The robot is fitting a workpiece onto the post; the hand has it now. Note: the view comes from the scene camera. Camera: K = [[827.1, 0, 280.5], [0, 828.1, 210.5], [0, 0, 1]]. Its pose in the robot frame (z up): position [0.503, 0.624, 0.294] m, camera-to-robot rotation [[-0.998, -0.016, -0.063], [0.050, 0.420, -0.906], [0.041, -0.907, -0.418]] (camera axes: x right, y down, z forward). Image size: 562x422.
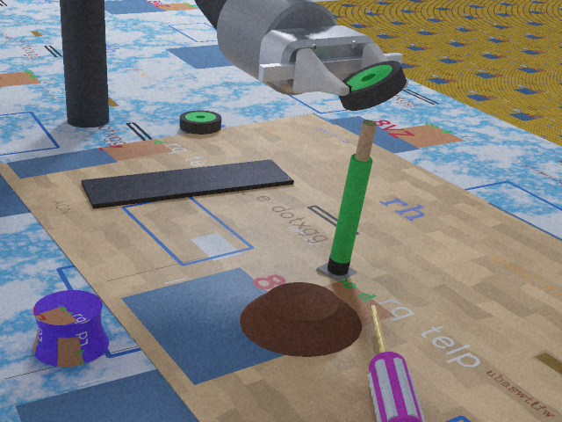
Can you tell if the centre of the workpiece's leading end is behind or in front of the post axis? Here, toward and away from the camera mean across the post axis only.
behind

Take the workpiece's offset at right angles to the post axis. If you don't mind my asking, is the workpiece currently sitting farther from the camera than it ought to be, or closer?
farther

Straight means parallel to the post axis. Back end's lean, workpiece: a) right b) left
b

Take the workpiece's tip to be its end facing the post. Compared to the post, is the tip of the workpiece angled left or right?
Right.

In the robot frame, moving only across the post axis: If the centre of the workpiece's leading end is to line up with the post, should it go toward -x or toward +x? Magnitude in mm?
0 mm

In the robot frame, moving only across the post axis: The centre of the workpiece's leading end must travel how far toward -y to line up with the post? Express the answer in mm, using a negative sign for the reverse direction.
-3

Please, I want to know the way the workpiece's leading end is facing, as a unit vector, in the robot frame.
[-0.45, -0.01, -0.89]

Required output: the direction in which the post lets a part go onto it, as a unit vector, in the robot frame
[0.10, -0.11, -0.99]

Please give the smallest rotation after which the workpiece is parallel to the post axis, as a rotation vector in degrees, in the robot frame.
[-5, -32, 3]

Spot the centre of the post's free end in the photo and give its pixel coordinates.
[369, 122]

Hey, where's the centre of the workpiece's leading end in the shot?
[374, 93]

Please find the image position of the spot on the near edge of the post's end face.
[369, 125]

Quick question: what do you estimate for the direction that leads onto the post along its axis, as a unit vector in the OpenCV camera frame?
[-0.14, 0.85, 0.51]

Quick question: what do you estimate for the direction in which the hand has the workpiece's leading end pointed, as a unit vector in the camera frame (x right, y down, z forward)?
[0.41, 0.82, 0.41]

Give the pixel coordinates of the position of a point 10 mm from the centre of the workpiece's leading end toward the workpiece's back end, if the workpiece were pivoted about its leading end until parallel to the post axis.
[377, 79]

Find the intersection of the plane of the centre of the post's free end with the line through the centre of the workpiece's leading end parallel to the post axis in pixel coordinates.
[368, 121]
